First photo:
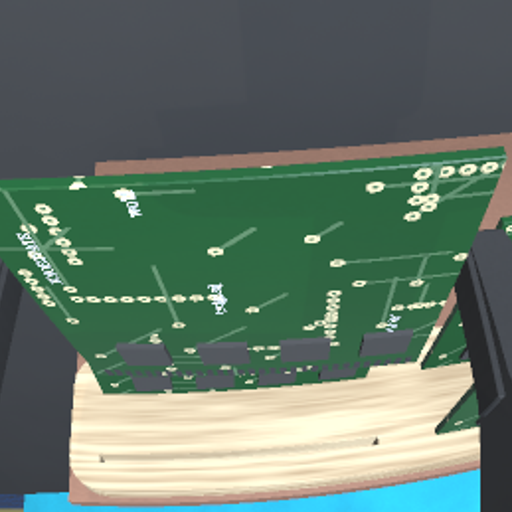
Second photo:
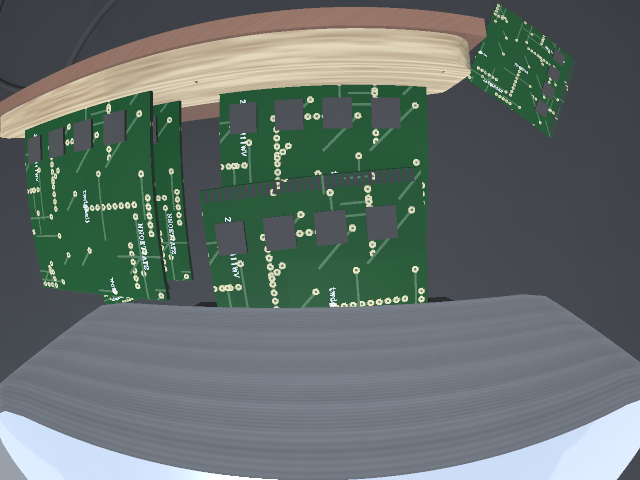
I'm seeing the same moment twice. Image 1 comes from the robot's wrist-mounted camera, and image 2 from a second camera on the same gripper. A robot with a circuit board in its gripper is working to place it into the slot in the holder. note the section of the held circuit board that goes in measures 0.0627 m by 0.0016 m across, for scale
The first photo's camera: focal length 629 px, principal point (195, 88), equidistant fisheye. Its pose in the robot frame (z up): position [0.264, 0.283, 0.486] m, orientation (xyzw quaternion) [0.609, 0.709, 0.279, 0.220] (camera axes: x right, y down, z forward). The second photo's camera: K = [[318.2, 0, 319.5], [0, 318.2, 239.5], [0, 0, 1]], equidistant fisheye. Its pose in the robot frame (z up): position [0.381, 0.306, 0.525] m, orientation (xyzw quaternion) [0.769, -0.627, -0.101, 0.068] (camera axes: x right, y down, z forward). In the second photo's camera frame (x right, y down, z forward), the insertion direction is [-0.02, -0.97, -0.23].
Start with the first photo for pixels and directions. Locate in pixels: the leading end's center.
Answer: (255, 371)
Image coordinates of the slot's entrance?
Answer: (239, 455)
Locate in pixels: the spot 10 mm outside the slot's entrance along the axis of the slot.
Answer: (240, 443)
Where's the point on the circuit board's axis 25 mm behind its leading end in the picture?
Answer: (246, 324)
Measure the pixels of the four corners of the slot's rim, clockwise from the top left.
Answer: (102, 454), (375, 436), (376, 444), (101, 462)
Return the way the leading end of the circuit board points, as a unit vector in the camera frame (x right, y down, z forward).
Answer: [0.14, 0.69, 0.71]
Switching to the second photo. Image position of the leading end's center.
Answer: (308, 176)
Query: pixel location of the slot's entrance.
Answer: (316, 69)
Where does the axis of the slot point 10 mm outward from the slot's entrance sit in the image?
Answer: (317, 108)
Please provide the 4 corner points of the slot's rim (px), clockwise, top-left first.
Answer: (195, 81), (442, 70), (440, 73), (199, 83)
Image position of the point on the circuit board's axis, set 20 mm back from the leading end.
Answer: (316, 248)
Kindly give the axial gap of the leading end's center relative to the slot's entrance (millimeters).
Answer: 27
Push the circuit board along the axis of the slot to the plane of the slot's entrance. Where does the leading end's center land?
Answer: (306, 80)
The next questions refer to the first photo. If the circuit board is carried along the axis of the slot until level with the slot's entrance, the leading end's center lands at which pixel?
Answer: (252, 414)
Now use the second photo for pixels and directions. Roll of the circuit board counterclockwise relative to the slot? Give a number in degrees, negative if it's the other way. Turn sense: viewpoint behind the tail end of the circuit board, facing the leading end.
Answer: -4
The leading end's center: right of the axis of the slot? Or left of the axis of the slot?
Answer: Left
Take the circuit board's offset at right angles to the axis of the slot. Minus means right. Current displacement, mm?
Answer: 3 mm
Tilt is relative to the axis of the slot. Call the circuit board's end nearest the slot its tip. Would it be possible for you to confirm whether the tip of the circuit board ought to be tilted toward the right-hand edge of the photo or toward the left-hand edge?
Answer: It ought to be tilted toward the right-hand edge.
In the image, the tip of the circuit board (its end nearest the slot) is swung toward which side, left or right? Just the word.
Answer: left
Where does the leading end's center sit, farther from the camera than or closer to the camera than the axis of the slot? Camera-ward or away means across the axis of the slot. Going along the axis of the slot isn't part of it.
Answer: Farther
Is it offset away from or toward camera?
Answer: Away
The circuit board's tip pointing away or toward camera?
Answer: away
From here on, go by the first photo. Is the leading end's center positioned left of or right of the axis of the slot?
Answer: Right
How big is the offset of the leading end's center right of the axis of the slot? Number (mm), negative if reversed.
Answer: 2
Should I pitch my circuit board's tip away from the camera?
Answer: No.
